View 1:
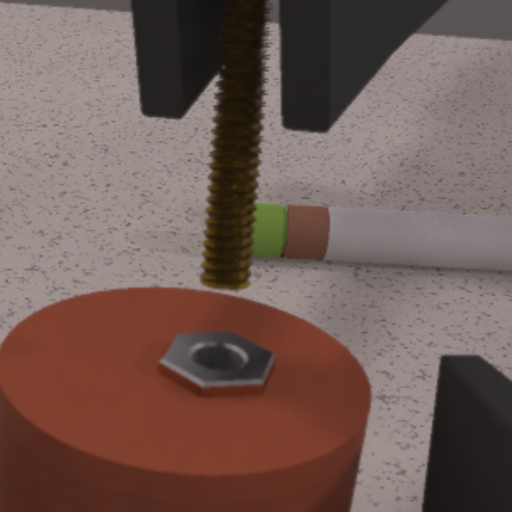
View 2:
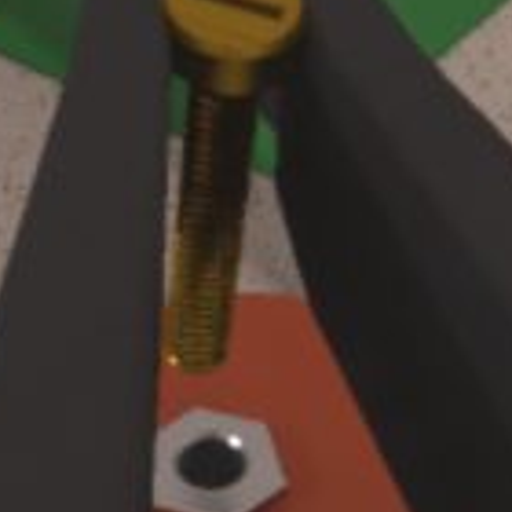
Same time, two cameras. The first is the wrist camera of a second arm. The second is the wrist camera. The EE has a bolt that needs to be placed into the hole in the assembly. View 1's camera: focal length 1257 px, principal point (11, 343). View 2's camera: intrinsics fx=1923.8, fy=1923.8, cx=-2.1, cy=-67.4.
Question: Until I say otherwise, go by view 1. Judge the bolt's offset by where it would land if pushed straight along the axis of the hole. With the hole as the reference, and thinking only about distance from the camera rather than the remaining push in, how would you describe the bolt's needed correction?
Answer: Further from the camera
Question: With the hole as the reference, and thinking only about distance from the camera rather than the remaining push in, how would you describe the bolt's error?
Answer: Closer to the camera than the target
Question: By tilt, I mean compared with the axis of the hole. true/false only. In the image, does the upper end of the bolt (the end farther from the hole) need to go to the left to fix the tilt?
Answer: false
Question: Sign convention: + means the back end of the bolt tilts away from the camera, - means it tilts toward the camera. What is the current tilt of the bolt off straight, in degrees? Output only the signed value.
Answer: +11
